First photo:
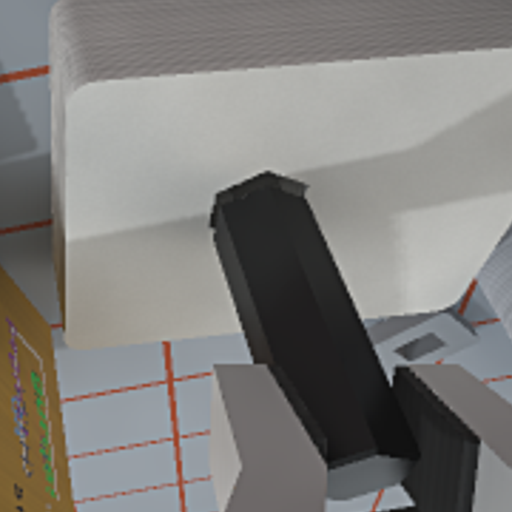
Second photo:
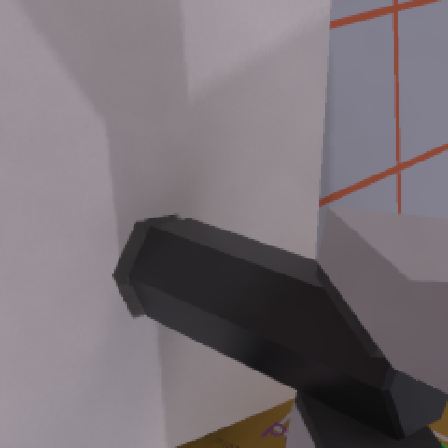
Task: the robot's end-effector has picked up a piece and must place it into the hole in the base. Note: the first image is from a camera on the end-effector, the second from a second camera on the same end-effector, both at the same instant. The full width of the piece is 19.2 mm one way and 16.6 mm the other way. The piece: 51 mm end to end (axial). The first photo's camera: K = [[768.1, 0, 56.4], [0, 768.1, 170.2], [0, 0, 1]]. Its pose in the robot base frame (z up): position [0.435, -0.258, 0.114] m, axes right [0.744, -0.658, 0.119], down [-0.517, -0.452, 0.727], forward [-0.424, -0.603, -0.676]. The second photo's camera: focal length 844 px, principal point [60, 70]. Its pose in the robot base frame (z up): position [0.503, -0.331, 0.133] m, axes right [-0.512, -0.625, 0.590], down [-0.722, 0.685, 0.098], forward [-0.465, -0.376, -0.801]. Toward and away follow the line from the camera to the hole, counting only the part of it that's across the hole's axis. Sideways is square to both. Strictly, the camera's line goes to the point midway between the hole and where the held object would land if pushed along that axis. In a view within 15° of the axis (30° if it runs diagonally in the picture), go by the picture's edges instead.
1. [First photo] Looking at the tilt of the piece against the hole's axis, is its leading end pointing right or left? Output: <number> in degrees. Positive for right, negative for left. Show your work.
Leading end at [257, 216]
50 mm back along its center line: [357, 475]
If it were straight, that would be at [357, 475]
The difference has a component of 0.0 px left
At about 6.96 px/mm, that's 0.0 / 6.96 = 0.0 mm
Its rear end leans asin(0.0 / 50) = 0° that way
So: 0

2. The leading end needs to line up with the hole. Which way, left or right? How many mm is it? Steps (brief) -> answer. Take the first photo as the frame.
Leading end at [257, 216], hole at [257, 207]
Gap along the axis ≈ 1.1 mm
Pushed straight in, it lands at [256, 211]
Its miss has a component of 2.7 px left
Scale that way ≈ 5.33 px/mm
Offset = 2.7 / 5.33 = 0.5 mm
So: 0.5 mm right

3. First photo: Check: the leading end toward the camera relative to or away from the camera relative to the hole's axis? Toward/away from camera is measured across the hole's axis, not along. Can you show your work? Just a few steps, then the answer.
The first photo: leading end at [257, 216], hole at [257, 207]
The second photo: leading end at [165, 265], hole at [155, 265]
Let g be the gap along the axis, d the offset away from the first photo's camera, and s the offset to the right in the first photo
s ≈ -0.5 mm
In the first photo it looks 1.6 mm out along the axis: 0.81 g + 0.59 d = 1.6
In the second photo it looks -0.7 mm across the axis (down is positive): -0.76 d - 0.65 s = -0.7
Solving: g = 1.0 mm, d = 1.3 mm
So: Away
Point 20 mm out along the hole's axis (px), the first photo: [291, 294]
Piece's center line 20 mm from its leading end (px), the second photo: [250, 300]
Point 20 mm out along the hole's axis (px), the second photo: [239, 300]
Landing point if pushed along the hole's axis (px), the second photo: [161, 263]
